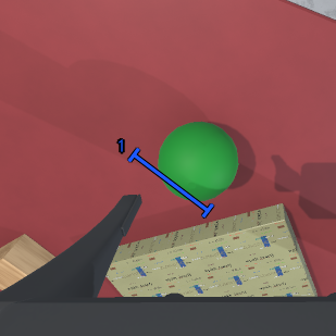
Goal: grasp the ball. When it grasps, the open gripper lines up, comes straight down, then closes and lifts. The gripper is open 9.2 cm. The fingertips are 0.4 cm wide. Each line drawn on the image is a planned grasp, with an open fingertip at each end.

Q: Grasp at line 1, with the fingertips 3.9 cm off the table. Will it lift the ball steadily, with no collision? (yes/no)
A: no
